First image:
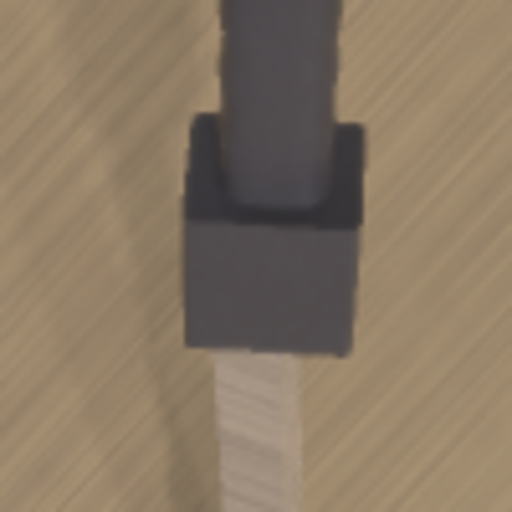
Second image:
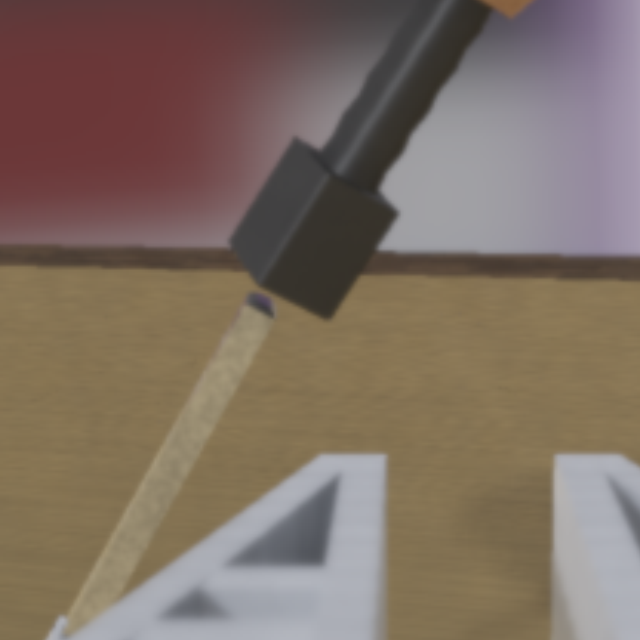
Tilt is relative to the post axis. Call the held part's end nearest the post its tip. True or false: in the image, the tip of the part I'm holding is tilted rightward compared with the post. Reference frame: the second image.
False
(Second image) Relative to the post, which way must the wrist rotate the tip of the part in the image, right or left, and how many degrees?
Right, 3 degrees
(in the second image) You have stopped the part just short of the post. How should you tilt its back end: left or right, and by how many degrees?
Left, 3°
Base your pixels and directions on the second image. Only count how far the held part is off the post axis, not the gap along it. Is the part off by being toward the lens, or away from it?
Toward the lens, 1.3 mm.
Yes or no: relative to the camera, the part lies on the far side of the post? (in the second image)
No
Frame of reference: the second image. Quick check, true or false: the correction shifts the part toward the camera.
False
